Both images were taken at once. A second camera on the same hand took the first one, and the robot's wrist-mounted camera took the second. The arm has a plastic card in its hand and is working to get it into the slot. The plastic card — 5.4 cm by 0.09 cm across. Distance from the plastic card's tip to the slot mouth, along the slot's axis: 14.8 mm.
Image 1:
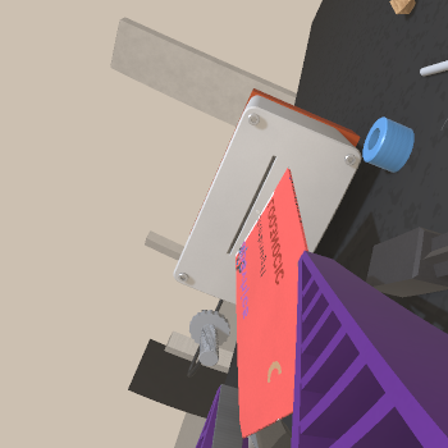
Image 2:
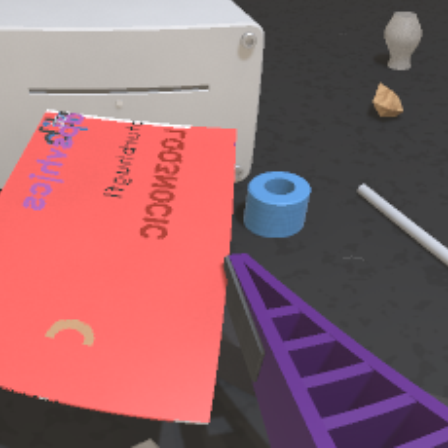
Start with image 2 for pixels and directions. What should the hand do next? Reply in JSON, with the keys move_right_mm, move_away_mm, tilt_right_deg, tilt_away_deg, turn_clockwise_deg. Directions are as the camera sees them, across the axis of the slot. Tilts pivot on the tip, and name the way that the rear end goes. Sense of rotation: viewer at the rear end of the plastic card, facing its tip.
{"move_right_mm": -3.8, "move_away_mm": -4.2, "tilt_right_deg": 17, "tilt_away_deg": -8, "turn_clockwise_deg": 0}
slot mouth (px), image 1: (250, 208)
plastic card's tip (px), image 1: (260, 215)
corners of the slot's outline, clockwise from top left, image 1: (272, 157), (275, 159), (230, 253), (227, 252)
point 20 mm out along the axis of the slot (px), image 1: (248, 226)
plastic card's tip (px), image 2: (139, 122)
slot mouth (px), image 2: (119, 91)
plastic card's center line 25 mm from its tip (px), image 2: (122, 181)
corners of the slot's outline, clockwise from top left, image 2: (32, 89), (205, 85), (205, 90), (32, 93)
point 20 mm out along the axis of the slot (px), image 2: (125, 120)
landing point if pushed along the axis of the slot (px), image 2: (134, 100)
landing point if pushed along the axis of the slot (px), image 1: (261, 202)

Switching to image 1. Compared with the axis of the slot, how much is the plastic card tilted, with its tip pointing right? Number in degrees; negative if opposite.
-6

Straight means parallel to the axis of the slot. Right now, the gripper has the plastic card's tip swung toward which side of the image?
Left

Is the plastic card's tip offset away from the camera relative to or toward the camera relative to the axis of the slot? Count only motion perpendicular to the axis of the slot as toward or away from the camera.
toward

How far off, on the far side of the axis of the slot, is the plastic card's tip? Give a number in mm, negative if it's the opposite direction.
-3
